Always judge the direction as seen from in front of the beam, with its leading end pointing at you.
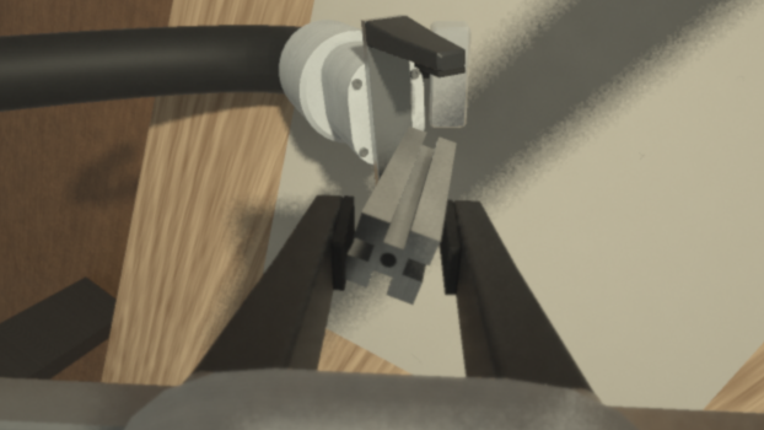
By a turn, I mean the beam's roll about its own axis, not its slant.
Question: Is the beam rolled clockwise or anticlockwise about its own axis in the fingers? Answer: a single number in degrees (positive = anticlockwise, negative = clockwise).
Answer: 16.2
